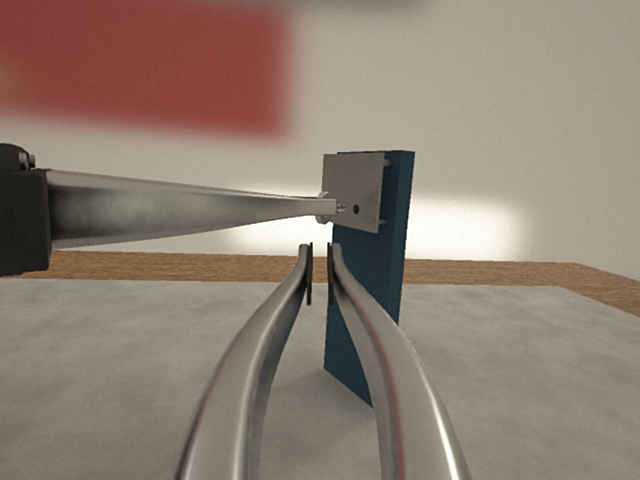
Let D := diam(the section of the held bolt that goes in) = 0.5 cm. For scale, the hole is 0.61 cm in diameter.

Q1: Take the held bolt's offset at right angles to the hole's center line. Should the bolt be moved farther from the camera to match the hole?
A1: No
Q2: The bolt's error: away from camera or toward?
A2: Away from the camera.
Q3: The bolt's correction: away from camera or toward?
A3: Toward the camera.
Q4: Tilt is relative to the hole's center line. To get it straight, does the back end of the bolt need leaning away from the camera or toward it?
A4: Away from the camera
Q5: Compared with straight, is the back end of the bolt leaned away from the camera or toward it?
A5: Toward the camera
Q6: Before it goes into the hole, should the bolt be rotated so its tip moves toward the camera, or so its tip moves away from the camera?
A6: It should be rotated so its tip moves toward the camera.
